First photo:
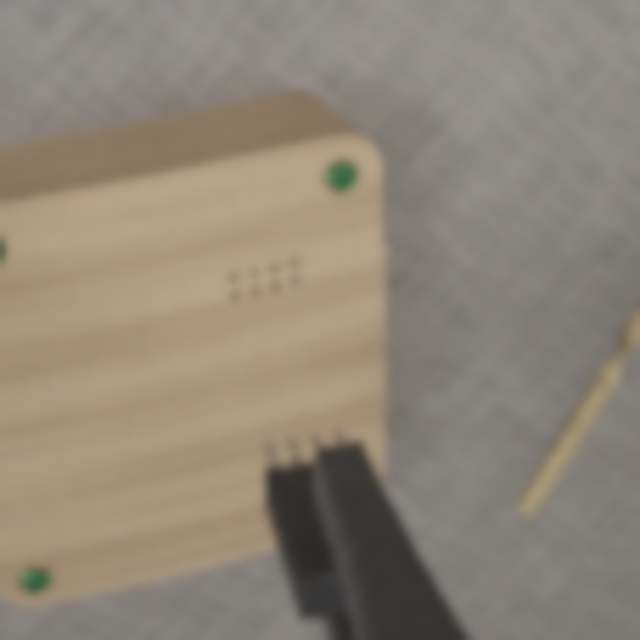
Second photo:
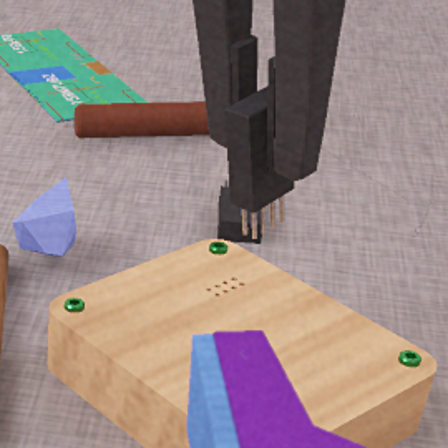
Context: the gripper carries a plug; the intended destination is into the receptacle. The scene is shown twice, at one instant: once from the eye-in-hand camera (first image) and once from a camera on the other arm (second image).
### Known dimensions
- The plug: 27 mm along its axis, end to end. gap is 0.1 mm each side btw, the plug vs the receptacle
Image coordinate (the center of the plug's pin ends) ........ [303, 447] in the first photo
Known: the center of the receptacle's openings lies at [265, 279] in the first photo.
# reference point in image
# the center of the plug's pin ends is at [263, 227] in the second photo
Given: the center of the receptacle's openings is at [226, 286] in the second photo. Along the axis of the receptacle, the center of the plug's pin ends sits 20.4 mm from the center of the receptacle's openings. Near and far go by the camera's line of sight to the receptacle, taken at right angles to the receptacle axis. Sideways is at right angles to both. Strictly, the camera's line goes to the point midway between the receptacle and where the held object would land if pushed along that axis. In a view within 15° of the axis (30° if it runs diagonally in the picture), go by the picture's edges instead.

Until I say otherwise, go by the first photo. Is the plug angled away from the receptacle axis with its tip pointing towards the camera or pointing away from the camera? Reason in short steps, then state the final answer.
Tip at [303, 447]
10 mm back along its center line: [322, 497]
If it were straight, that would be at [339, 498]
The difference has a component of 9.2 px towards the camera
At about 6.24 px/mm, that's 9.2 / 6.24 = 1.5 mm
Its tail end leans asin(1.5 / 10) = 9° that way, so its tip points away from the camera
Answer: away
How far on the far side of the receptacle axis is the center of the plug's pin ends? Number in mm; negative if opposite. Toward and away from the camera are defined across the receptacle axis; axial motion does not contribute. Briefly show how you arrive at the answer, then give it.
The first photo: tip at [303, 447], receptacle at [265, 279]
The second photo: tip at [263, 227], receptacle at [226, 286]
Let g be the gap along the axis, d the offset away from the first photo's camera, and s the offset to the right in the first photo
s ≈ -8.0 mm
In the first photo it looks 18.5 mm out along the axis: 0.61 g + 0.79 d + 0.03 s = 18.5
In the second photo it looks 12.5 mm out along the axis: 0.86 g - 0.13 d + 0.49 s = 12.5
Solving: g = 20.3 mm, d = 8.0 mm
Answer: 8.0
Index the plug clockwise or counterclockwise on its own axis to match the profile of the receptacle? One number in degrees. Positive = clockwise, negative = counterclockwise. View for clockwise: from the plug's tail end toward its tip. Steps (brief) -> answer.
Across its tip, its midline runs from [265, 453] to [340, 441]
Matched to the receptacle, that would run from [265, 453] to [340, 441]
So it's rolled about 0°
Answer: 0
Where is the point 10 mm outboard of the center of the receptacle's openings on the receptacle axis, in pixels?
[297, 320]
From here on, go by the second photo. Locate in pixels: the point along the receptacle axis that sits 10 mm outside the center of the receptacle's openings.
[232, 246]
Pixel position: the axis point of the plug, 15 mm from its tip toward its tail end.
[261, 158]
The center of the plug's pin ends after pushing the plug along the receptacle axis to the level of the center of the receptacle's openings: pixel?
[248, 314]
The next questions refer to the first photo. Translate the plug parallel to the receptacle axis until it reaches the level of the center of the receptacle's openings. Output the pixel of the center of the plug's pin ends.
[239, 355]
